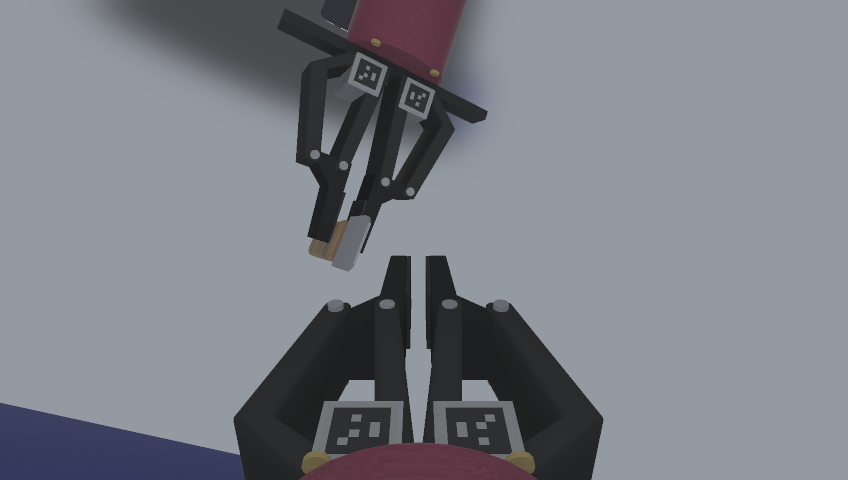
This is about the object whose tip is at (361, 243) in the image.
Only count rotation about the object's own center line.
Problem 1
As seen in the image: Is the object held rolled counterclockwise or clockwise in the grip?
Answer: clockwise

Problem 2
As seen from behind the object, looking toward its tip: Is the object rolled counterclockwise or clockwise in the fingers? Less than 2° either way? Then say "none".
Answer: counterclockwise

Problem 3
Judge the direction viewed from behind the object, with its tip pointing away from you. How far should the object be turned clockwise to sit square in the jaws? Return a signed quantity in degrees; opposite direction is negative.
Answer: 4
